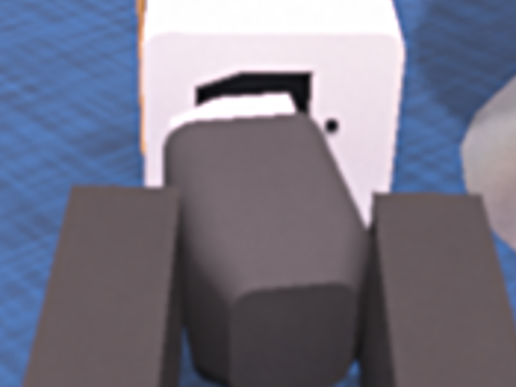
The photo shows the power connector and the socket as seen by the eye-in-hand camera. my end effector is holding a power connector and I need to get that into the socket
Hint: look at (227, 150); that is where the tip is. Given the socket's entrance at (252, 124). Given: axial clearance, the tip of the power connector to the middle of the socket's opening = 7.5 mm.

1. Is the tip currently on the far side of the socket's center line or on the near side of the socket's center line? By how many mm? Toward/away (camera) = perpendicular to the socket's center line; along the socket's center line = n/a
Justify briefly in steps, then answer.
Tip at (227, 150), socket at (252, 124)
Gap along the axis ≈ 7.5 mm
Pushed straight in, it lands at (227, 121)
Its miss has a component of 3.6 px to the near side
Scale that way ≈ 6.93 px/mm
Offset = 3.6 / 6.93 = 0.5 mm
Answer: near side, 0.5 mm

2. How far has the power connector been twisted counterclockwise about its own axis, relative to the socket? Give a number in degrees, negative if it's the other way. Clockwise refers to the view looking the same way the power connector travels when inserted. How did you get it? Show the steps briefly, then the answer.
Across its tip, its midline runs from (170, 154) to (284, 145)
Matched to the socket, that would run from (170, 154) to (284, 145)
So it's rolled about 0°
Answer: 0

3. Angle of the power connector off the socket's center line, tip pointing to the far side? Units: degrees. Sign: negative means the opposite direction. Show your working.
If it were straight, the power connector would be seen about 29° from end-on
It's seen about 31° from end-on
Its tail end leans 31 - 29 = 2° to the far side, so its tip points to the near side
Answer: -2

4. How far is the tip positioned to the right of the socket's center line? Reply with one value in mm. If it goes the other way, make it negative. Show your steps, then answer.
Tip at (227, 150), socket at (252, 124)
Gap along the axis ≈ 7.5 mm
Pushed straight in, it lands at (227, 121)
Its miss has a component of 24.8 px left
Scale that way ≈ 7.67 px/mm
Offset = 24.8 / 7.67 = 3.2 mm
Answer: -3.2

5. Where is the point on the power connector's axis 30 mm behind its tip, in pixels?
(274, 288)

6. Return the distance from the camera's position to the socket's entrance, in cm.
16.6 cm
